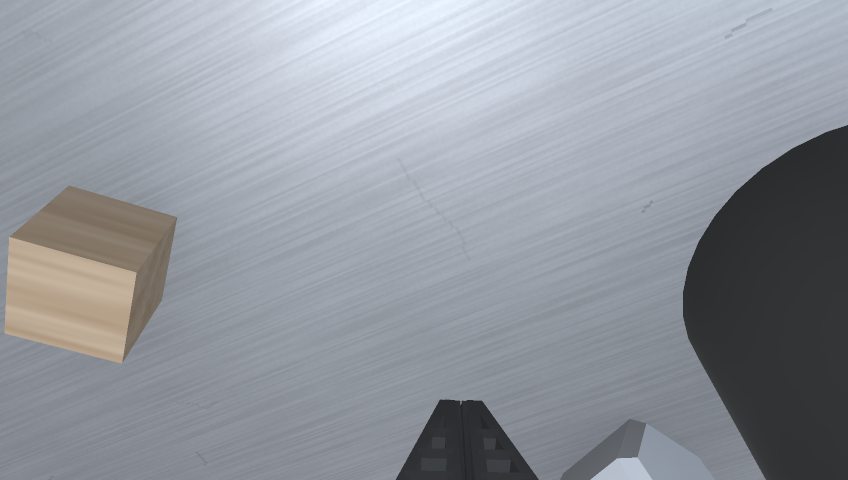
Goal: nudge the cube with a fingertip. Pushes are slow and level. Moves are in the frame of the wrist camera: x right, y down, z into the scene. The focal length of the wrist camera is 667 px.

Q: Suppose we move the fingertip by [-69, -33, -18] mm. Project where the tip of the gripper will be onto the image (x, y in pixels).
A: [129, 270]

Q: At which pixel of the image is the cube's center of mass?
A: [94, 272]

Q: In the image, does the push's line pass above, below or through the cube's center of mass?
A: Above it

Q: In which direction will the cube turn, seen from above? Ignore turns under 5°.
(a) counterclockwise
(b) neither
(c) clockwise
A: a
